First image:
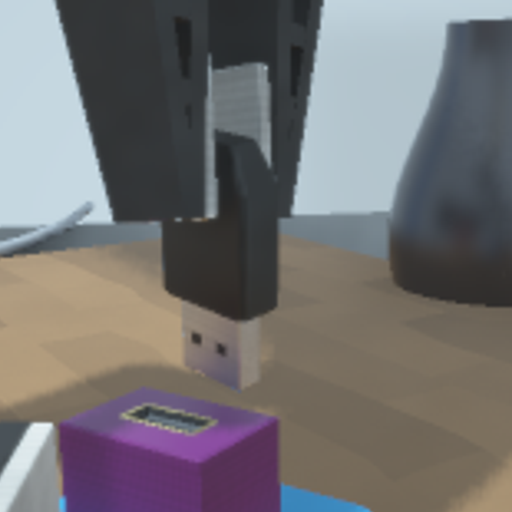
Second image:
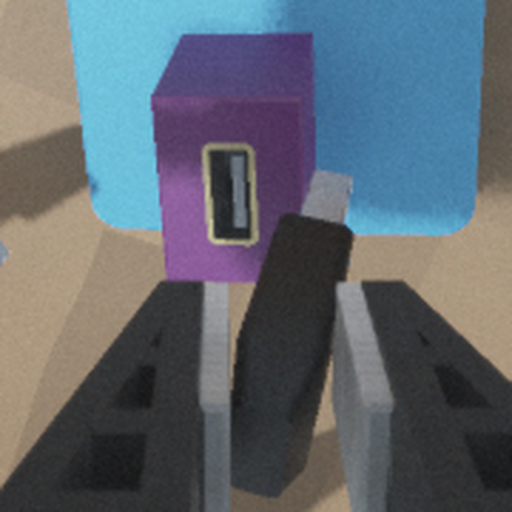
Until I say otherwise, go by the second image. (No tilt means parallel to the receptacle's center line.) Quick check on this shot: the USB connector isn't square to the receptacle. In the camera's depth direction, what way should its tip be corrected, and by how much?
Away from the camera, 8.0°
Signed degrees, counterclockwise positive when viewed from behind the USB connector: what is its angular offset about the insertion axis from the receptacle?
-9.0
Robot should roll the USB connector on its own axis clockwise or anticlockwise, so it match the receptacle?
anticlockwise
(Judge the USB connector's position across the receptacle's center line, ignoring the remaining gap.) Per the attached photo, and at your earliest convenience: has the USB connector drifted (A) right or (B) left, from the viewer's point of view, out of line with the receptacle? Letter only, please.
A
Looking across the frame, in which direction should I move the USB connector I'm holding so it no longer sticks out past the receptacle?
To the left.
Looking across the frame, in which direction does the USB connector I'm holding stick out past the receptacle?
To the right.
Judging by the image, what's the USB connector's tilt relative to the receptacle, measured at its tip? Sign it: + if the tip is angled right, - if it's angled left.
5.7°
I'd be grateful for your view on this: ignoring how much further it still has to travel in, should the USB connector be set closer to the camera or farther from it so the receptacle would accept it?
farther
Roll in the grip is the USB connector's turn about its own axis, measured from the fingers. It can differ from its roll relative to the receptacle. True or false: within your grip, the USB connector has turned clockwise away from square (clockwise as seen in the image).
True
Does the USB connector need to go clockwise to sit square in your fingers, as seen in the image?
No
